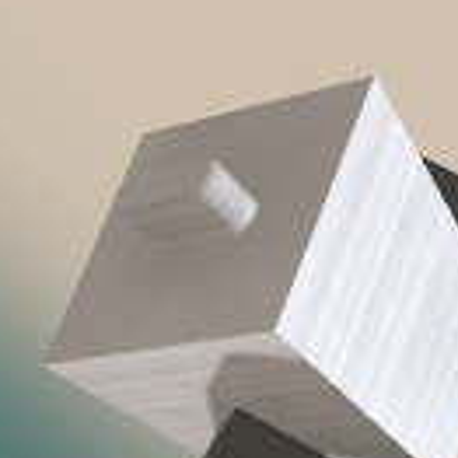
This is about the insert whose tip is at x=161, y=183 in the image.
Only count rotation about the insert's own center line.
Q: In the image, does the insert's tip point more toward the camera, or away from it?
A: Toward
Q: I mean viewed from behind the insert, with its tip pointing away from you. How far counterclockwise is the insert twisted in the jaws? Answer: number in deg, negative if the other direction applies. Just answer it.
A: -11
